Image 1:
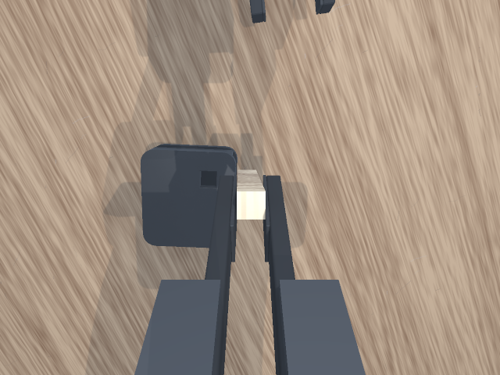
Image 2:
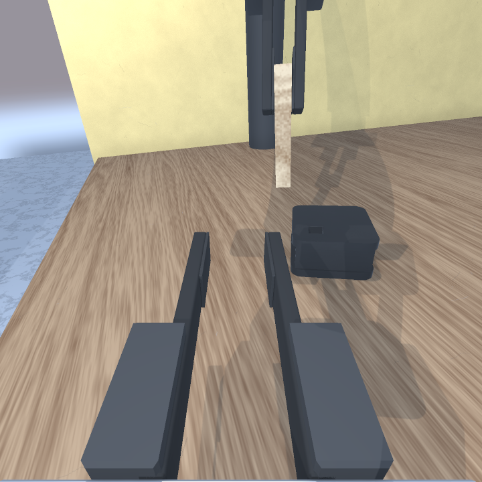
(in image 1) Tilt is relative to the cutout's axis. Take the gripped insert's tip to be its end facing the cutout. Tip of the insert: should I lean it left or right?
Right.
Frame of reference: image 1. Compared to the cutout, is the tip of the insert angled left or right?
Left.
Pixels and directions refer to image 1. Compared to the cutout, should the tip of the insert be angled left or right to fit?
Right.
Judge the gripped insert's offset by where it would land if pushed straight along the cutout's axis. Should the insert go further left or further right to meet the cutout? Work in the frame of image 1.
left
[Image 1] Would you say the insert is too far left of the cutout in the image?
No
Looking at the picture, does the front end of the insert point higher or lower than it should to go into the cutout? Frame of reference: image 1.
lower
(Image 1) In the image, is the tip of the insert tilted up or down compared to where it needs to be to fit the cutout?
down
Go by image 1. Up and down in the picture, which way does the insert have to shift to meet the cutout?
Down
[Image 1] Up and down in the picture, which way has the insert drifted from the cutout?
Up
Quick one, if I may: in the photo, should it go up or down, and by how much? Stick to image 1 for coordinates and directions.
Down, 10.5 mm
